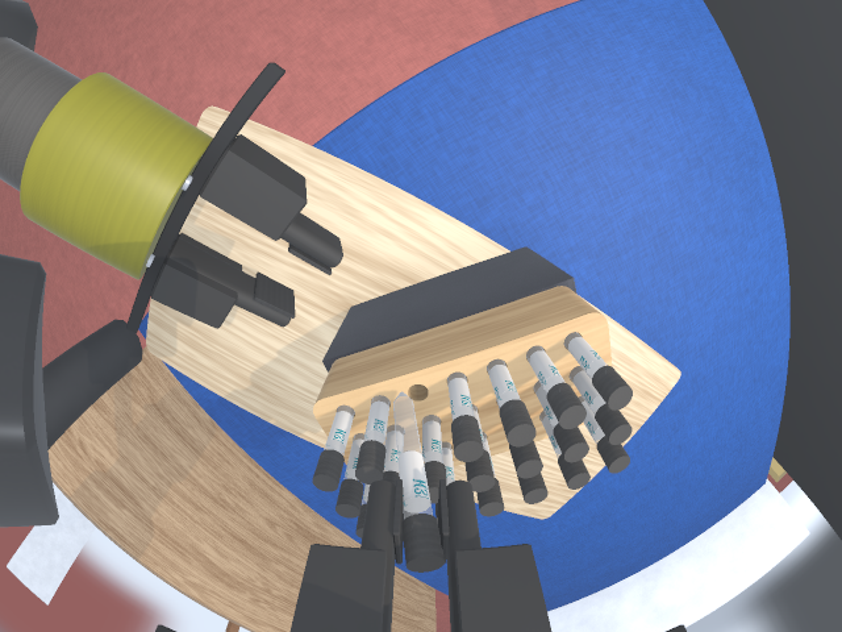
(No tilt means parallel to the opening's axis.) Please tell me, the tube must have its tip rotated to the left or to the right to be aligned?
To the right.
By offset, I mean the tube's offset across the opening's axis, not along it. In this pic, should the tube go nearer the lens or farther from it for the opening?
Farther
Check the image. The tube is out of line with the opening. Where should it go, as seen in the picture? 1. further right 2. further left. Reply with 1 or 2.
1
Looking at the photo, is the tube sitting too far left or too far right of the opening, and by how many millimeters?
Too far left, 7 mm
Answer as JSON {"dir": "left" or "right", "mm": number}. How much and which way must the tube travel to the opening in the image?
{"dir": "right", "mm": 7}
